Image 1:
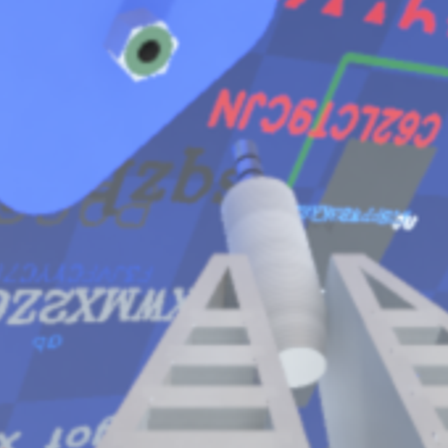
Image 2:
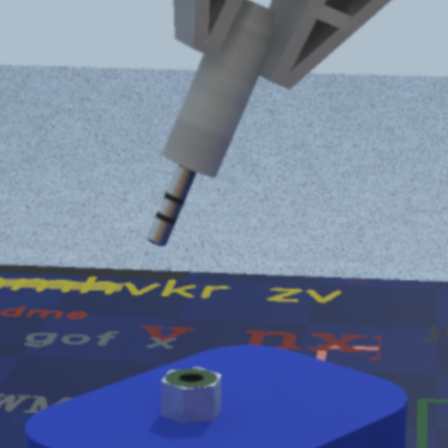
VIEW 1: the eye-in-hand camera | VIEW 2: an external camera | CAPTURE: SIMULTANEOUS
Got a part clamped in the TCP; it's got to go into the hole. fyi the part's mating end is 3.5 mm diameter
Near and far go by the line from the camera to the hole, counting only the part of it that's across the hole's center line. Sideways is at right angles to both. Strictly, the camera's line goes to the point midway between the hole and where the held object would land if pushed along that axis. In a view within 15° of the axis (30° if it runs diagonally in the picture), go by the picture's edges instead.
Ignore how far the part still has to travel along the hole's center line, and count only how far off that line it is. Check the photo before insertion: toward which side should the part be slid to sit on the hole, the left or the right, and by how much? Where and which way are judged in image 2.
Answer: The right, 5.8 mm

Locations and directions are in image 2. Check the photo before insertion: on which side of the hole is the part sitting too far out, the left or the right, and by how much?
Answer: The left, 5.8 mm

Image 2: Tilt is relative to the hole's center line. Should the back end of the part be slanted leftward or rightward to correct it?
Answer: It should be slanted leftward.

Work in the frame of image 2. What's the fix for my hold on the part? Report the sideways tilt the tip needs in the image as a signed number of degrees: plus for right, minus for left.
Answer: 23°

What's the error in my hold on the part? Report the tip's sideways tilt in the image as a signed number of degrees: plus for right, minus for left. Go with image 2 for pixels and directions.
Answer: -23°

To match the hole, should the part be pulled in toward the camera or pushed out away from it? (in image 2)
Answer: Pulled in

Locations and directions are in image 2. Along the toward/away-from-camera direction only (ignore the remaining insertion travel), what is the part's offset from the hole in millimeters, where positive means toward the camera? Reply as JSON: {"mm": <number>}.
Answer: {"mm": -5.9}

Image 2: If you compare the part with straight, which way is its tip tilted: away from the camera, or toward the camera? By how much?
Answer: Toward the camera, 8 degrees

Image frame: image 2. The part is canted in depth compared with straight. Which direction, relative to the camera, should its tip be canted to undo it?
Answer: Away from the camera
